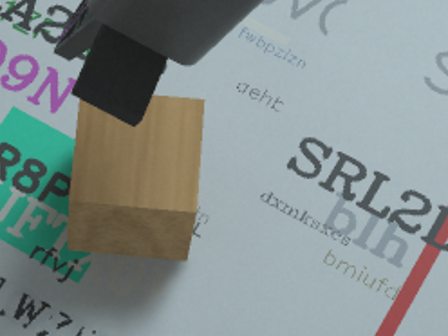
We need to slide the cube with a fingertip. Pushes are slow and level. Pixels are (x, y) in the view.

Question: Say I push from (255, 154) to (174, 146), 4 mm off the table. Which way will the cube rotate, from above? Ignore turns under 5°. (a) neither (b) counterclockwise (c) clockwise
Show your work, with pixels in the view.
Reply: In the view, it goes mostly left.
The center of mass is at (134, 176). Projected to the push's height, it's at (132, 195).
The push's line passes above the center of mass.
Pushing left, above the center of mass, turns it counterclockwise.
Answer: b
